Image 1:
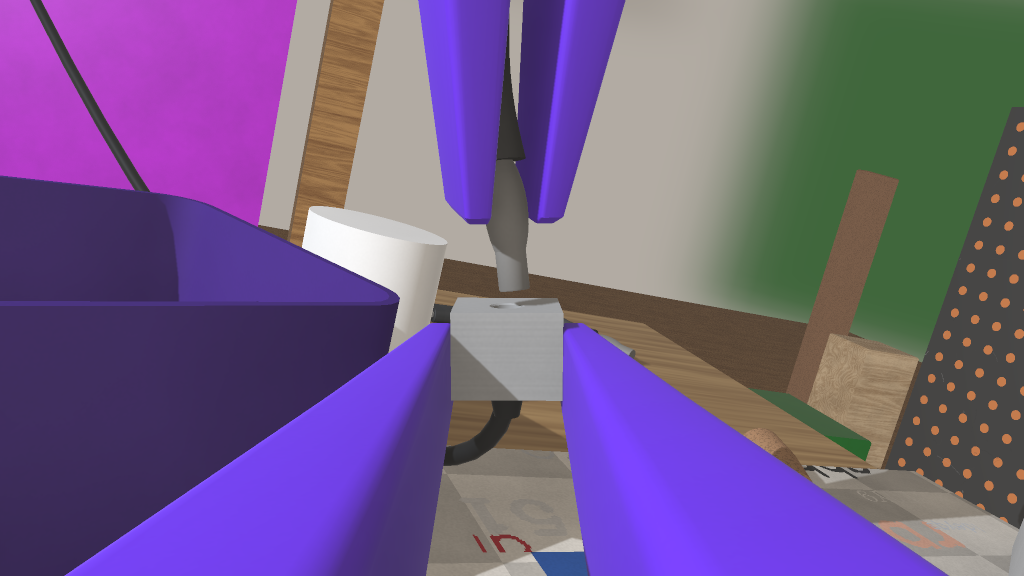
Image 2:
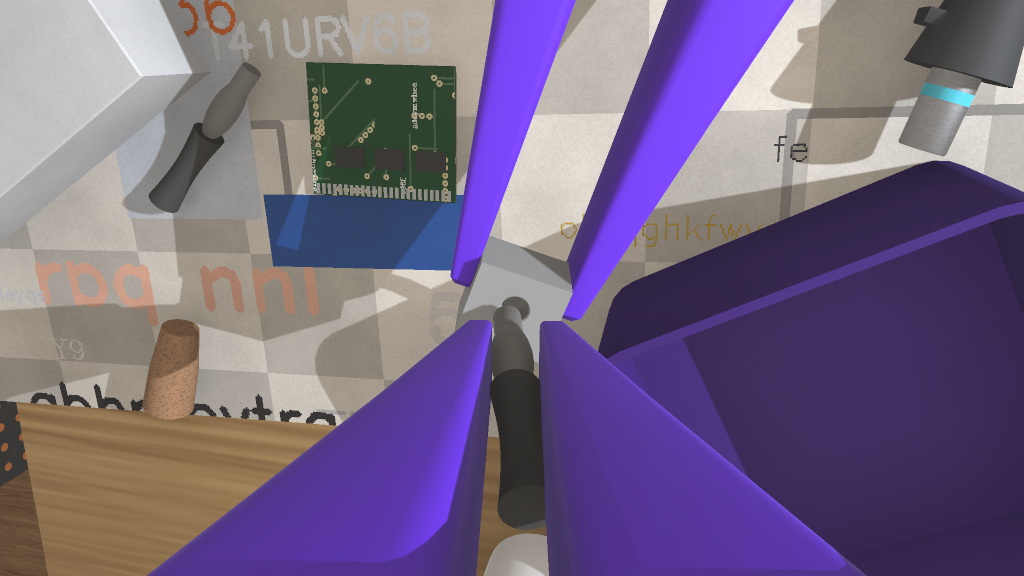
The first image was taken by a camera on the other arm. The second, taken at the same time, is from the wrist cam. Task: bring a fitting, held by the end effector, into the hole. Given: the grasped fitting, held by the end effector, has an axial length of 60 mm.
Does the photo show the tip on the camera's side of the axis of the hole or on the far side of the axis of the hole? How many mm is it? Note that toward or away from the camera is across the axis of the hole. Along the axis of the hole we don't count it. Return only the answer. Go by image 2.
0 mm
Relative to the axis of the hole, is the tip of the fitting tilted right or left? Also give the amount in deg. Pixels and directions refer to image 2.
5° left
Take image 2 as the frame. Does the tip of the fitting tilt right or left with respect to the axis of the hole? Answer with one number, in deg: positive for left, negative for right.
5
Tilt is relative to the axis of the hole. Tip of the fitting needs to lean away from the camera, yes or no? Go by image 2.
Yes
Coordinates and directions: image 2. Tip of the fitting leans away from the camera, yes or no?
No
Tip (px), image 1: (514,289)
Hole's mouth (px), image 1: (506,305)
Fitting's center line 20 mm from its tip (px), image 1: (504,197)
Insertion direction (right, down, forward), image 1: [0.00, 0.99, 0.14]
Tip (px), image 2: (506,316)
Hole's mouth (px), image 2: (514,310)
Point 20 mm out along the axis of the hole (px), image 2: (513,351)
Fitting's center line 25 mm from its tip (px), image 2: (514,381)
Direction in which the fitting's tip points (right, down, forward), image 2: [-0.06, -0.52, 0.85]
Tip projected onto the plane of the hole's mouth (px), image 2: (507,310)
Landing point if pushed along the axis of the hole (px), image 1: (514,305)
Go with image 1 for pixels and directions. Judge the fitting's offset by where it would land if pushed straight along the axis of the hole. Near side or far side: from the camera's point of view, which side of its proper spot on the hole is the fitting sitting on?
Far side
